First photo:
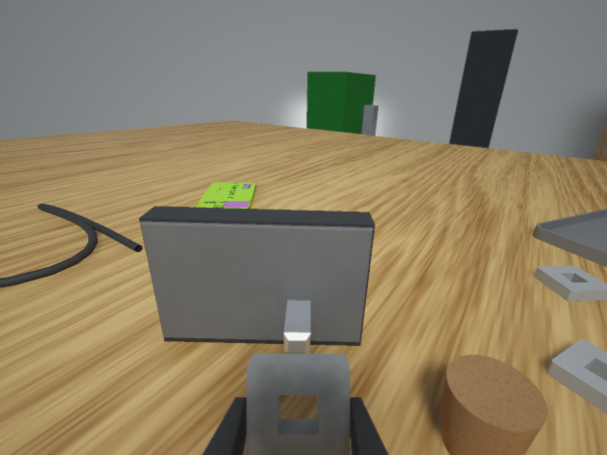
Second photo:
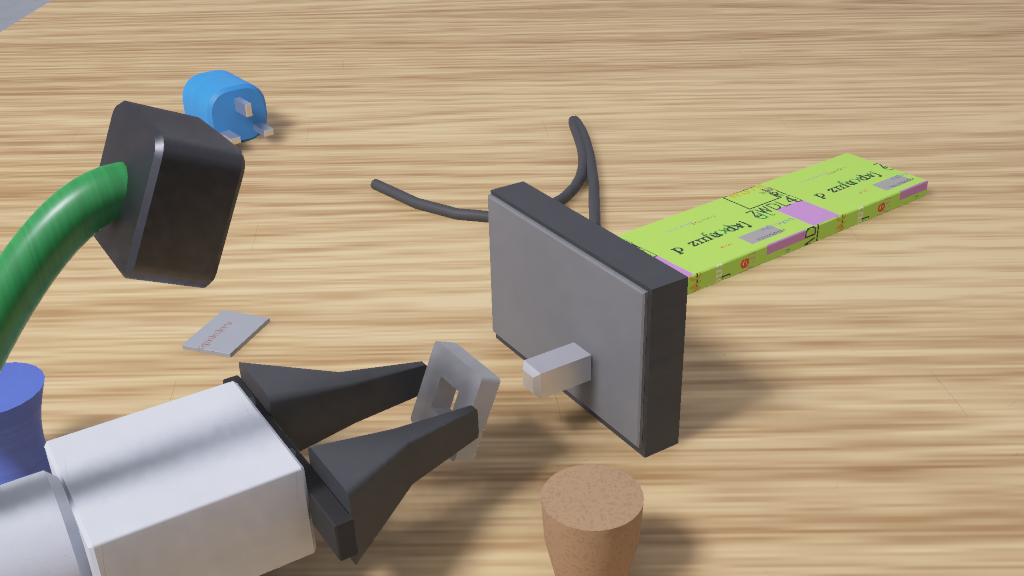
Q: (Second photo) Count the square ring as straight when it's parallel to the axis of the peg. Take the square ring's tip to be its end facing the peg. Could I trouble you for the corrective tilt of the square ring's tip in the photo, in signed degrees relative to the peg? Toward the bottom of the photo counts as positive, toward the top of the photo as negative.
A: -19°
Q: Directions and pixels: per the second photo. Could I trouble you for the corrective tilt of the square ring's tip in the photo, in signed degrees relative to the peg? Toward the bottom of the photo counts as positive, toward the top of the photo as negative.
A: -19°
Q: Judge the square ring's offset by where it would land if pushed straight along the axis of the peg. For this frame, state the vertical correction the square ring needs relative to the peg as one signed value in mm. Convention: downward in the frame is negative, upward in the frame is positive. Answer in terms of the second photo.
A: -1.4 mm
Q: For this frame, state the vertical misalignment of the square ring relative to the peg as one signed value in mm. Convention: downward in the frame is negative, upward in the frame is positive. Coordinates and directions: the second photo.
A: +1.4 mm
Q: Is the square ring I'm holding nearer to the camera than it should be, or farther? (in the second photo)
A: It's nearer than it should be.
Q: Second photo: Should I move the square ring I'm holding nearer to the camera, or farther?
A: I should move it farther.
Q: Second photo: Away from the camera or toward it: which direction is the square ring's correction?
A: Away from the camera.
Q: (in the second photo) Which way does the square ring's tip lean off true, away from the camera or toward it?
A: Away
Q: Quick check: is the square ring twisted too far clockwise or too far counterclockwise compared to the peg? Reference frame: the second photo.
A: counterclockwise
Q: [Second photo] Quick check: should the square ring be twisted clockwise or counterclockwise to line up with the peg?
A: clockwise
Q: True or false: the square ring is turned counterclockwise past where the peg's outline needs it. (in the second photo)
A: True
